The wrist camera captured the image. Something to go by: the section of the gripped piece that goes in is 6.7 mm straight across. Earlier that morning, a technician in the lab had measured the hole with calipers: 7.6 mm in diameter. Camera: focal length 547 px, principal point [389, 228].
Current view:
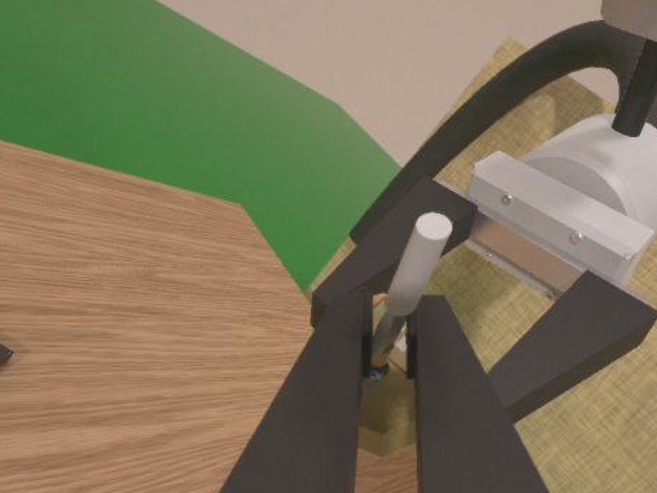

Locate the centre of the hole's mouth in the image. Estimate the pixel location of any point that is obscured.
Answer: [377, 367]

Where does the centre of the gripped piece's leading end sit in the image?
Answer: [377, 357]

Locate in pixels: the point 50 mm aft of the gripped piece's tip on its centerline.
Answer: [424, 249]

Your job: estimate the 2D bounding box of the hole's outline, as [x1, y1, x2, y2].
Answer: [365, 356, 389, 378]

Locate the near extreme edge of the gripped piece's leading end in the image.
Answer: [377, 366]

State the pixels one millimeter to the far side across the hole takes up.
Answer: 2.9

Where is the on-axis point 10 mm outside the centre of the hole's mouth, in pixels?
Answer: [377, 350]

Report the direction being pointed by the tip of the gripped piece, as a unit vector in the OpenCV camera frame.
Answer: [-0.24, 0.67, 0.70]

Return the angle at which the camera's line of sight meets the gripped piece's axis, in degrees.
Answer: 33°

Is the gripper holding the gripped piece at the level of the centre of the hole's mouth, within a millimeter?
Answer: no

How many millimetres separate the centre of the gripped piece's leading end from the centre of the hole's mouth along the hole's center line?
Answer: 6 mm

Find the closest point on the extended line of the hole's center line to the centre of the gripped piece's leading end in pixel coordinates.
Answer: [377, 356]

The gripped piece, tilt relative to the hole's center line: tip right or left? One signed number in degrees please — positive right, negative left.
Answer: -13

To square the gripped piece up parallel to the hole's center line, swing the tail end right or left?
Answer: left

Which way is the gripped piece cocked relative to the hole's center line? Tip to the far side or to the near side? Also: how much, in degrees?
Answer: far side, 1°

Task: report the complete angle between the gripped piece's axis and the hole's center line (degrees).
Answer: 13°
